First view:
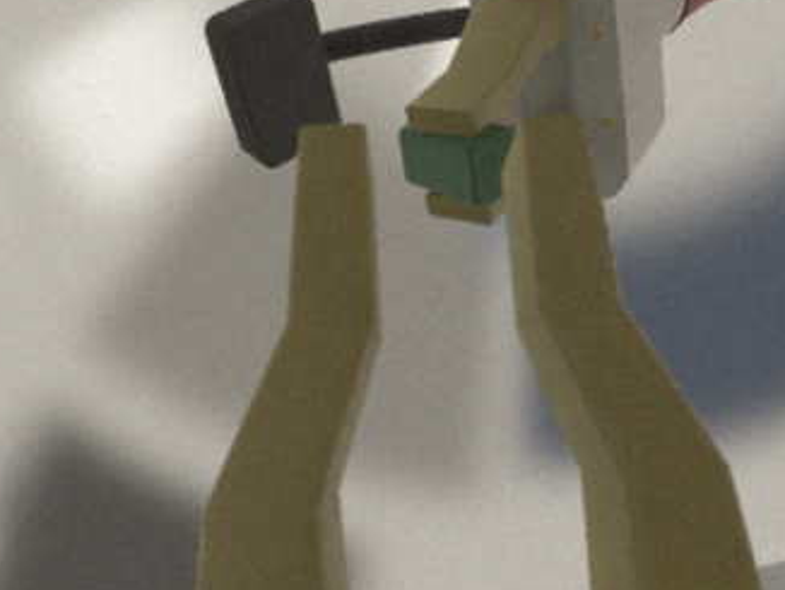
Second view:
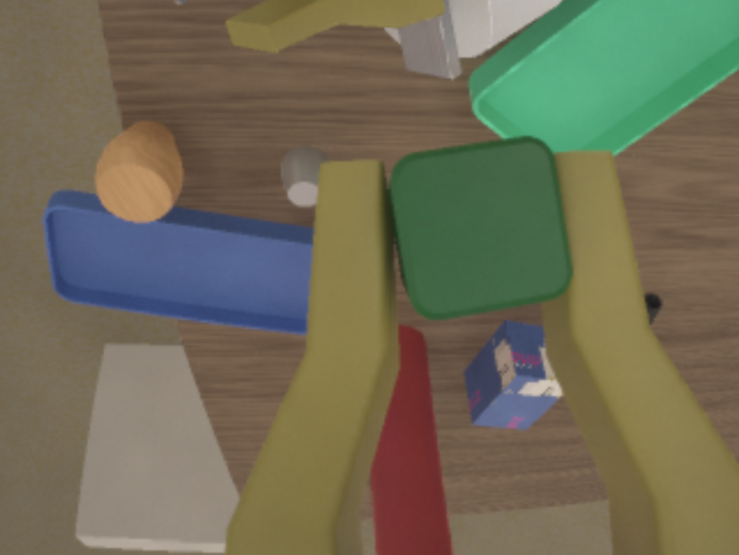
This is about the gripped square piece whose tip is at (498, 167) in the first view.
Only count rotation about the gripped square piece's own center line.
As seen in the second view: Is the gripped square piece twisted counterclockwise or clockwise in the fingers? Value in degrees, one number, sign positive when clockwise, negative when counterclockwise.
-7

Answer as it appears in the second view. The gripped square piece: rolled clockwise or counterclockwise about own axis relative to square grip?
counterclockwise

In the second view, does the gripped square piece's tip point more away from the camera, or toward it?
away
